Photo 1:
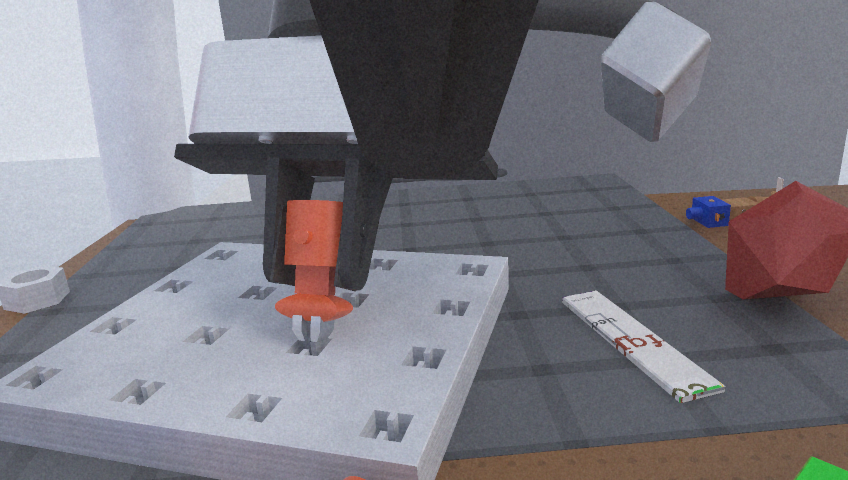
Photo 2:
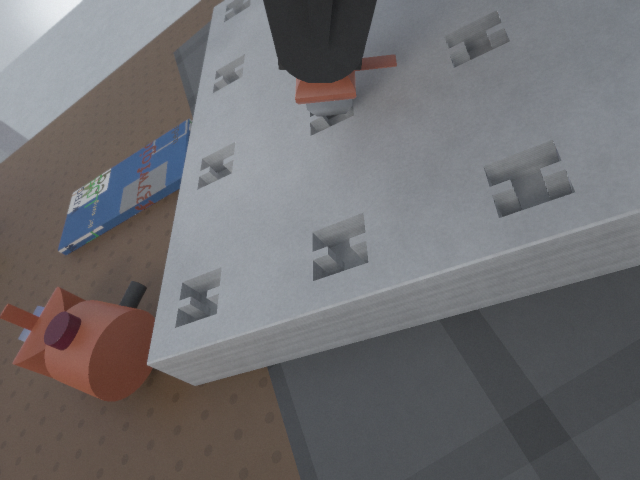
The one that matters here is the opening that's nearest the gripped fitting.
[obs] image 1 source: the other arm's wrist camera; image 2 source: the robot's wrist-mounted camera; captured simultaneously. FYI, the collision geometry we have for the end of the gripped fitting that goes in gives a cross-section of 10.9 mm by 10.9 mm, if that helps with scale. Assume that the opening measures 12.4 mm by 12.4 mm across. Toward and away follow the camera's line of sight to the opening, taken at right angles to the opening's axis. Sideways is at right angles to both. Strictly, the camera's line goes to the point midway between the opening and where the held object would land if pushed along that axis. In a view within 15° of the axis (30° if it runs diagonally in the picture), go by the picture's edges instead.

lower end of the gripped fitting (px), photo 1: (312, 340)
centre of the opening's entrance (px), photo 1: (309, 345)
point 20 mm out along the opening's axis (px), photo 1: (302, 294)
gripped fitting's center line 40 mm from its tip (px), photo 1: (317, 228)
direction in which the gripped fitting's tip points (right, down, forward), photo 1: [-0.04, 1.00, -0.04]
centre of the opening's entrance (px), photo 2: (330, 109)
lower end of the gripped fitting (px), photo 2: (331, 106)
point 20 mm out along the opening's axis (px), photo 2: (286, 49)
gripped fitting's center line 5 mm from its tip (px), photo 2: (329, 89)
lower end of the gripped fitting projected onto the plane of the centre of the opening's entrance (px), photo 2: (334, 110)
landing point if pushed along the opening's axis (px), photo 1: (313, 344)
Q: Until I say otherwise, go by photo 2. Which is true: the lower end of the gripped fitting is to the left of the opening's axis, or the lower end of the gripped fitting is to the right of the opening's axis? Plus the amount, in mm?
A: right, 1 mm
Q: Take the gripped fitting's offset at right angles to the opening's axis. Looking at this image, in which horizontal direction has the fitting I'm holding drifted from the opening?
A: To the right.
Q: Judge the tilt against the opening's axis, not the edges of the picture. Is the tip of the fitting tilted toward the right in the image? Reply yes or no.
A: no
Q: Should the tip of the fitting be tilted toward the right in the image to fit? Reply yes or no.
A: yes
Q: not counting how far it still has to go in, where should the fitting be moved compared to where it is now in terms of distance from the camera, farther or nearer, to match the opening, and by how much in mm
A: farther, 1 mm
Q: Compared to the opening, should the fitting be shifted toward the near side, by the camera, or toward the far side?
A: Toward the far side, 1 mm.
